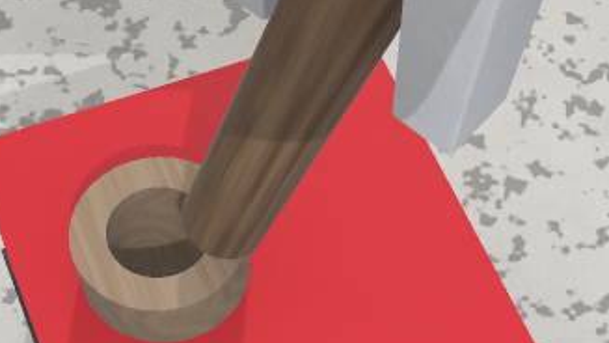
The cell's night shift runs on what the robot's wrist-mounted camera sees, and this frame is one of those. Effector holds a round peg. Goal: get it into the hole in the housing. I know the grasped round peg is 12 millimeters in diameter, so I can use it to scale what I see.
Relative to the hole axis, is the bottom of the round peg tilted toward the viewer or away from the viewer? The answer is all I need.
Away

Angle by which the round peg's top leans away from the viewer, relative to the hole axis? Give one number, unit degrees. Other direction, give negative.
-8

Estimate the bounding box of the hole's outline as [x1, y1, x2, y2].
[105, 187, 211, 277]

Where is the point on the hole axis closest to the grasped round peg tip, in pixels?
(157,224)

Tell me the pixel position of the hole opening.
(158,231)

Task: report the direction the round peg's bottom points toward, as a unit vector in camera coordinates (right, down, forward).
[-0.34, 0.27, 0.90]

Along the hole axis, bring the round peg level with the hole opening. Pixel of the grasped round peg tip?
(222,229)

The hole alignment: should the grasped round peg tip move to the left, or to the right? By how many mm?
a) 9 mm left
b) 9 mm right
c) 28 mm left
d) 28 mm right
a

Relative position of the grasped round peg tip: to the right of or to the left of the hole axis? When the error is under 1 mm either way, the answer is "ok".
Right

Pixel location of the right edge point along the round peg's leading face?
(256,222)

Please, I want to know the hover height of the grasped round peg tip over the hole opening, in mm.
2 mm

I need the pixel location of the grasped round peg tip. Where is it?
(222,222)

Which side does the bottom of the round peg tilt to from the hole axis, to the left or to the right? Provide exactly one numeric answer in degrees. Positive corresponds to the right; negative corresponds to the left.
-17

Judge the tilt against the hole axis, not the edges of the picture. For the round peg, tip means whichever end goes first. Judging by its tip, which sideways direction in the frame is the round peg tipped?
Left
